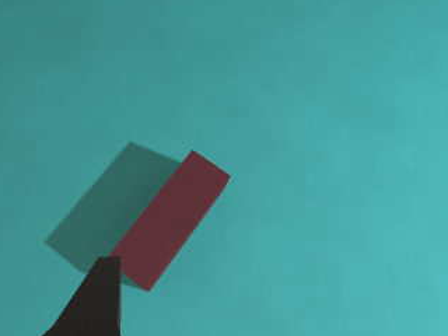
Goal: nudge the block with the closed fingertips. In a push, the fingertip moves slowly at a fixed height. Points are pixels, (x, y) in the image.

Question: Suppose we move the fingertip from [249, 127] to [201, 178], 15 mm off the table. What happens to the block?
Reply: It slides along with almost no turn.
